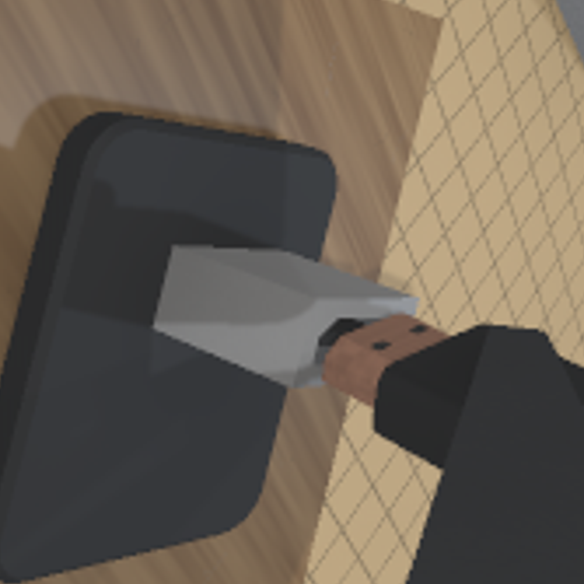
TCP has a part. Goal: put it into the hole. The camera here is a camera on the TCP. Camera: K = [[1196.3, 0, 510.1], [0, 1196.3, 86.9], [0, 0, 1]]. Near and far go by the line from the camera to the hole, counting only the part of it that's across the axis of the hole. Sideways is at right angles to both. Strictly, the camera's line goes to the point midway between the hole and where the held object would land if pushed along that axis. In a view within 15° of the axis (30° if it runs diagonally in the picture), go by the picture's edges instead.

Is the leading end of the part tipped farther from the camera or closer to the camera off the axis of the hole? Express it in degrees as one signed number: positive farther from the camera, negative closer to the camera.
0

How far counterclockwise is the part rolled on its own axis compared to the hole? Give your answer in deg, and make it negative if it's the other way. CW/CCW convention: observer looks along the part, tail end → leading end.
16

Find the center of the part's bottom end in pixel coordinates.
x=368, y=341

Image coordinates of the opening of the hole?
x=359, y=340

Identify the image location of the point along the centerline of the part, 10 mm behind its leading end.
x=439, y=377

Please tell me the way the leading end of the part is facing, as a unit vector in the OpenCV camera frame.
[-0.80, -0.26, 0.54]

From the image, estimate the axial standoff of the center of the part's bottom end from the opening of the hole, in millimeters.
1 mm

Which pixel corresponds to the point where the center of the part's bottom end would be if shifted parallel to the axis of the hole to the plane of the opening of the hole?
x=364, y=340

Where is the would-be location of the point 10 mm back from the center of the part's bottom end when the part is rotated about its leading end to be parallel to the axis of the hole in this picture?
x=442, y=370

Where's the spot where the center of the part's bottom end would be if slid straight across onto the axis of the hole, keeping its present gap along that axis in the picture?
x=364, y=342
